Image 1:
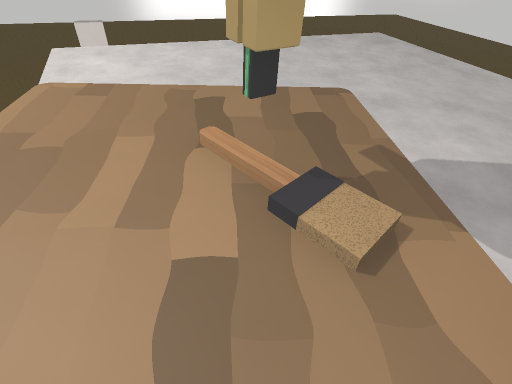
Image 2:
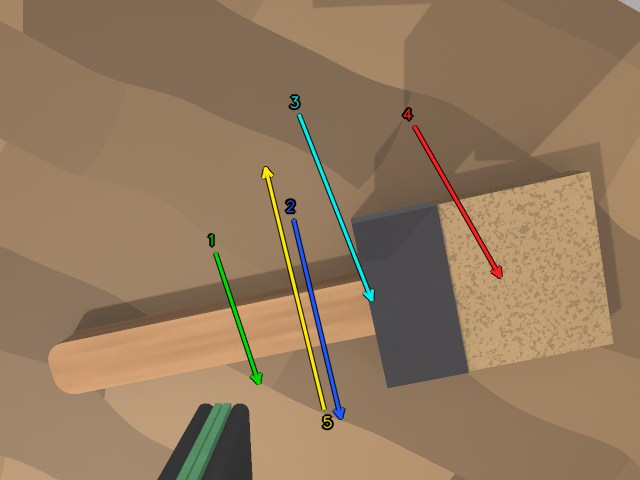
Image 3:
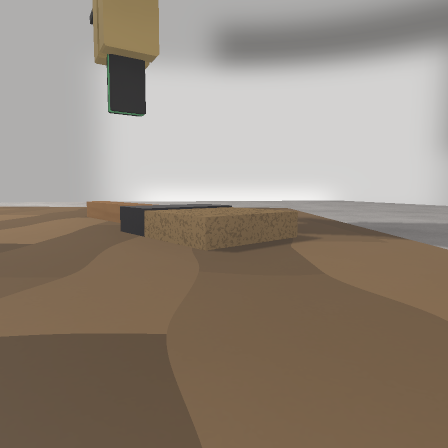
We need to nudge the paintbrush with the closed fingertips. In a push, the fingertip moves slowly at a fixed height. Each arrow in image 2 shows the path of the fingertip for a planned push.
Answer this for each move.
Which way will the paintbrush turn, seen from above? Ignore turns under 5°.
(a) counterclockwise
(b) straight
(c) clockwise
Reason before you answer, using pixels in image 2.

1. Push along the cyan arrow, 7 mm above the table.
Center of mass: [376, 300]
Path: [299, 115] to [371, 299]
Looking along the push, its line passes 1 mm right of the center of mass.
That leaves almost no lever to turn it.
Answer: b
